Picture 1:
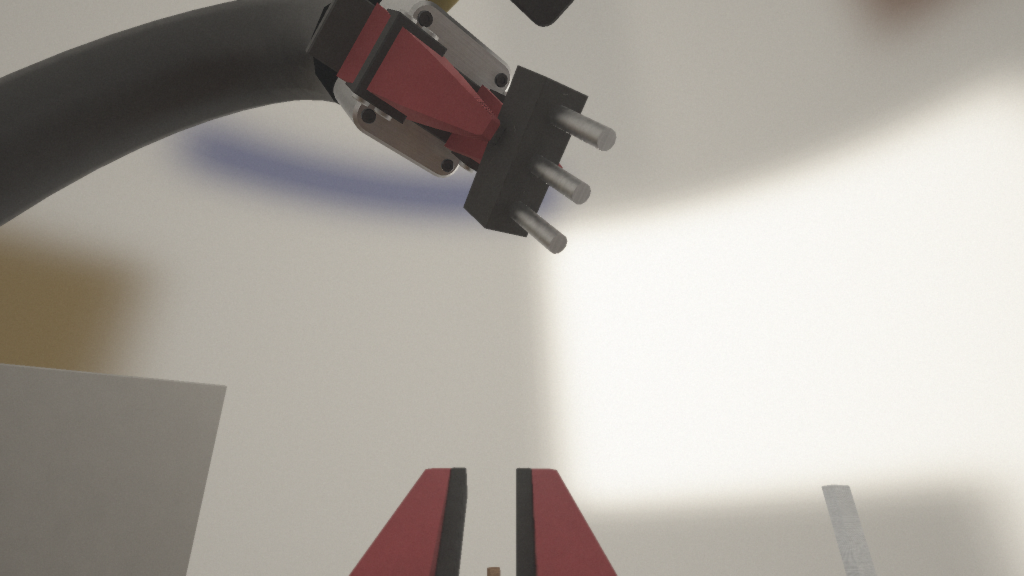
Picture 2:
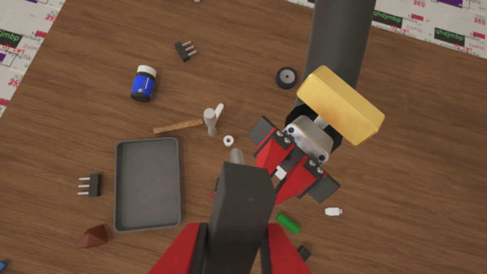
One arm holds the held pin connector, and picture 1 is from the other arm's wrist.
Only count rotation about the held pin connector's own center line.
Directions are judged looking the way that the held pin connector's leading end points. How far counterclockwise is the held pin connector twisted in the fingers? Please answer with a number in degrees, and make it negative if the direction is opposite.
-14

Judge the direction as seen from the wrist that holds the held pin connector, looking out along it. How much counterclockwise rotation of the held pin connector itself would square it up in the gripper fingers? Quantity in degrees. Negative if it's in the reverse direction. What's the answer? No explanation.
+14
